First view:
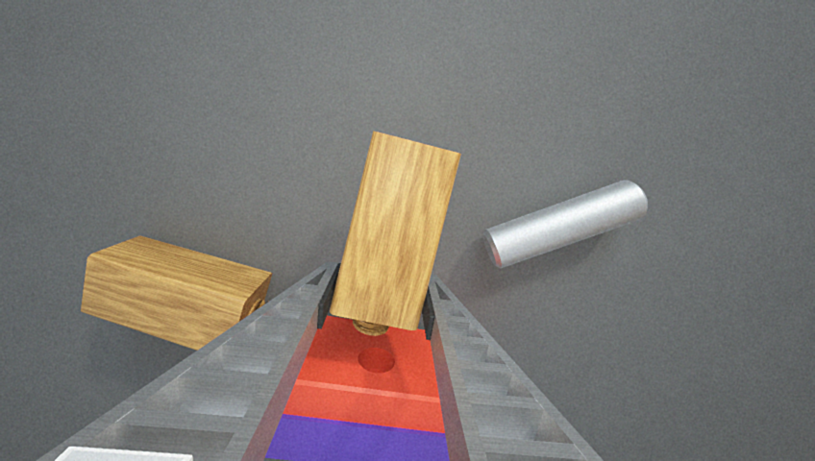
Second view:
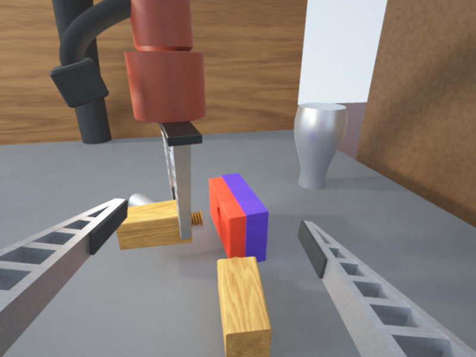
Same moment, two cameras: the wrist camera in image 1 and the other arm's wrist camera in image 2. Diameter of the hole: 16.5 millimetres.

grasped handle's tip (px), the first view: (370, 324)
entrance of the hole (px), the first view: (376, 359)
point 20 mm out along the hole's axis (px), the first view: (384, 320)
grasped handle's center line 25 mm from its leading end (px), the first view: (383, 270)
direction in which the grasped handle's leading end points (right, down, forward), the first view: [-0.24, 0.93, 0.26]
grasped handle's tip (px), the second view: (201, 218)
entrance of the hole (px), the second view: (219, 214)
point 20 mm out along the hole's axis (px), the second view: (200, 217)
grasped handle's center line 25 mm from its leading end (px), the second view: (176, 221)
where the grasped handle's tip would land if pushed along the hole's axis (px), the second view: (220, 215)
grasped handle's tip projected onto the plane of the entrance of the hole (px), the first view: (363, 362)
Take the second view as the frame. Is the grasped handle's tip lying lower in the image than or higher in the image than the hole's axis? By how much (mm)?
lower, 0.6 mm
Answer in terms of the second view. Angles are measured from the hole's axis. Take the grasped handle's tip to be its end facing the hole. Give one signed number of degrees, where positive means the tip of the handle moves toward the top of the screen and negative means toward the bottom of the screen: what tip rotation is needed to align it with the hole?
2
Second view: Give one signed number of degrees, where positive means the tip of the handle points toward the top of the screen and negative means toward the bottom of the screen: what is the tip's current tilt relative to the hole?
-2
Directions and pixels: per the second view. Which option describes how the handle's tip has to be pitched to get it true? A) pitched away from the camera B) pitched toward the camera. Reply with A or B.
A
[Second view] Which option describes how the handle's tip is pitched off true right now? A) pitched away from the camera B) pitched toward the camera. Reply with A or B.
B
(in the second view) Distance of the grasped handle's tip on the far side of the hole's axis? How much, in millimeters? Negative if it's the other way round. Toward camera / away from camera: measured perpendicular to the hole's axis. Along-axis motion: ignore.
-6.1
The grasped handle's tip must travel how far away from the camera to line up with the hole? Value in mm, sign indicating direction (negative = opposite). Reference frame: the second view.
6.1
